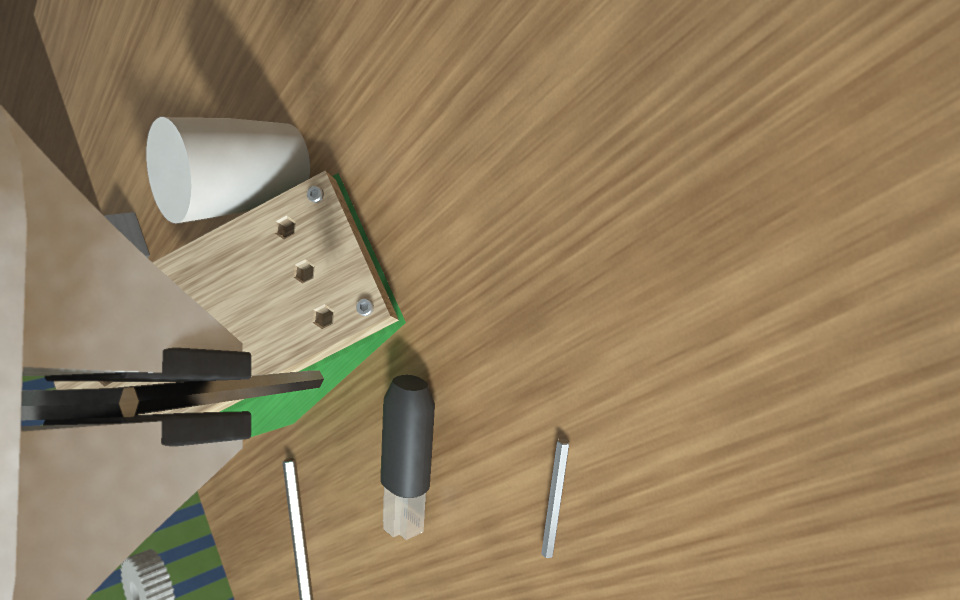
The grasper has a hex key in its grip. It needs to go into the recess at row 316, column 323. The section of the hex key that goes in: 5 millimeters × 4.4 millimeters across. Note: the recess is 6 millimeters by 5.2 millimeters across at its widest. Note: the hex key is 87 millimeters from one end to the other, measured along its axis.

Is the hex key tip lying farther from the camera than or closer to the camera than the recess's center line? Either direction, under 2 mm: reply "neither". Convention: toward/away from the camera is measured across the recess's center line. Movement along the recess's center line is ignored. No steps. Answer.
Closer

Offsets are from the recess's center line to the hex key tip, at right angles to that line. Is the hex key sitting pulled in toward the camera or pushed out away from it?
Pulled in toward the camera, 13.9 mm.

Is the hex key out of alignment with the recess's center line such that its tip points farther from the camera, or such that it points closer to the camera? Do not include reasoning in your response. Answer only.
Farther

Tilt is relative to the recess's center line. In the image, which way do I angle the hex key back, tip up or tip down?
Tip down

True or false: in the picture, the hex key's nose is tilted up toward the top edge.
True
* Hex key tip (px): (315, 379)
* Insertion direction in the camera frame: [0.18, 0.17, 0.97]
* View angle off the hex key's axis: 21°
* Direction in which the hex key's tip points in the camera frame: [0.16, 0.05, 0.99]
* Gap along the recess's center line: 25.5 mm
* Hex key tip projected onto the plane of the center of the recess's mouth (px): (349, 385)
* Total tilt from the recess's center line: 7°
